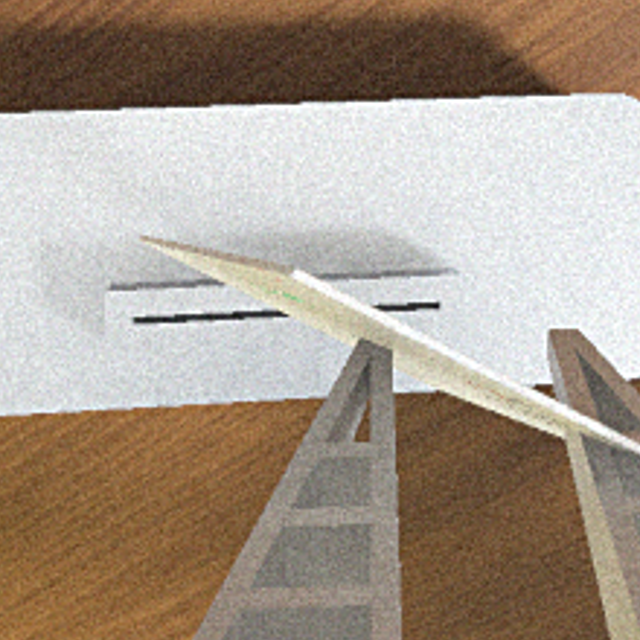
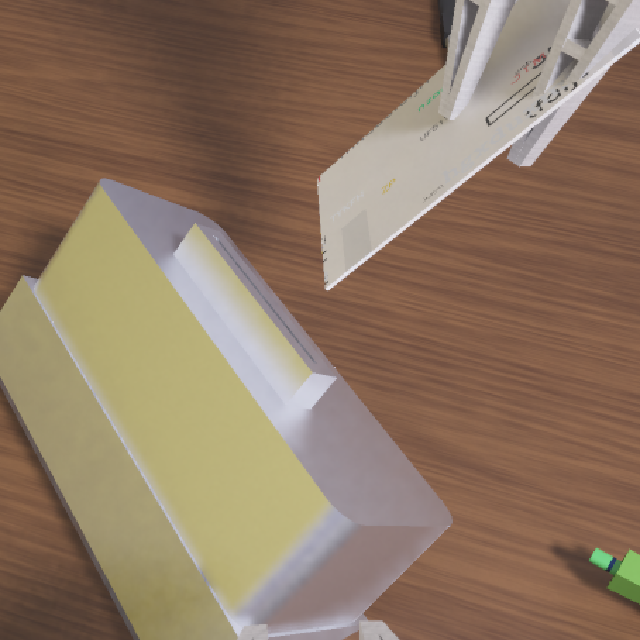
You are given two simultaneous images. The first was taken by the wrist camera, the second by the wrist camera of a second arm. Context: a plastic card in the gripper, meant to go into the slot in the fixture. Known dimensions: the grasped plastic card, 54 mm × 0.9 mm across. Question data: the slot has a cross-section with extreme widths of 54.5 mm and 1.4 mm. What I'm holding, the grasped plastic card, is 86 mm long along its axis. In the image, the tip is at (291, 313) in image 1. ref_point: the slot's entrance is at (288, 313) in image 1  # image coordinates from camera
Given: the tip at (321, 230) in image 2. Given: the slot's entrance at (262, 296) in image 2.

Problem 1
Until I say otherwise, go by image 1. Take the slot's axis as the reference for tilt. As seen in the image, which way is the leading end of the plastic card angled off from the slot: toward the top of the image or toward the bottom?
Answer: bottom
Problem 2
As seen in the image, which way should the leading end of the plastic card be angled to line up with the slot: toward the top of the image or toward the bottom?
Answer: top
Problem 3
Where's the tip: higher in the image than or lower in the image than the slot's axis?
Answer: Higher
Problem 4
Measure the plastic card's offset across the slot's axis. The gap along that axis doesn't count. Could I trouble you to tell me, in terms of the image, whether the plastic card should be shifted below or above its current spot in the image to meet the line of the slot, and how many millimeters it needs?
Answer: Below, 3.1 mm
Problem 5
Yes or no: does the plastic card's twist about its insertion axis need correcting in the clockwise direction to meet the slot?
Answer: No
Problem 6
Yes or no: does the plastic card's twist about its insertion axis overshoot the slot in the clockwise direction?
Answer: Yes
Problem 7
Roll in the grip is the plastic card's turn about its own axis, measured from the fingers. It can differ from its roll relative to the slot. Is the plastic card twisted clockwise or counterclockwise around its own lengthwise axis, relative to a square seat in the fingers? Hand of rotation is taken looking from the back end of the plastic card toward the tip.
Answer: Clockwise
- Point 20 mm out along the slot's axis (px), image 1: (291, 329)
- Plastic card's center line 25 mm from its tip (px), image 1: (339, 329)
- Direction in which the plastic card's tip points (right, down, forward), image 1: [-0.34, 0.10, 0.93]
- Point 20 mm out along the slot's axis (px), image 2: (306, 239)
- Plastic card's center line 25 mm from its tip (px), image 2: (393, 169)
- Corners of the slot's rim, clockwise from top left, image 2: (215, 238), (218, 239), (315, 361), (311, 360)
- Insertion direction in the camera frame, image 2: [-0.58, 0.71, 0.41]
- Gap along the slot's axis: 23.6 mm
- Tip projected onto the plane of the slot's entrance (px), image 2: (269, 298)
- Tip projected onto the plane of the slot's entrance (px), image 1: (286, 295)
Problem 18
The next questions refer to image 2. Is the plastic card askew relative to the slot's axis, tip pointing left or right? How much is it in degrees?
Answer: 12° left
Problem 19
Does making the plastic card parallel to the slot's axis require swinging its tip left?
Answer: No
